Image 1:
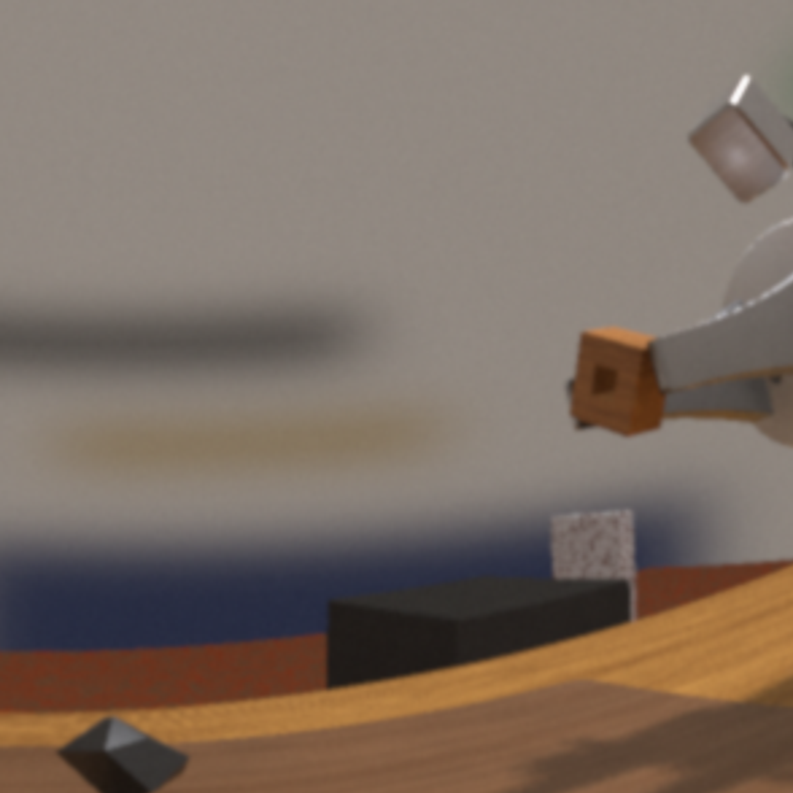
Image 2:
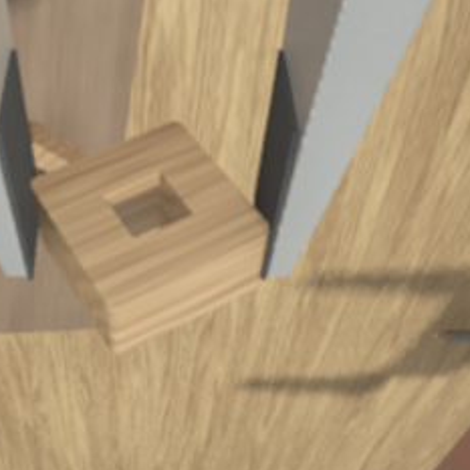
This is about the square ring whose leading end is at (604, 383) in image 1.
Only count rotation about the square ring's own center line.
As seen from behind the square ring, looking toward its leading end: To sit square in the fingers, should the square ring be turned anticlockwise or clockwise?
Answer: Clockwise
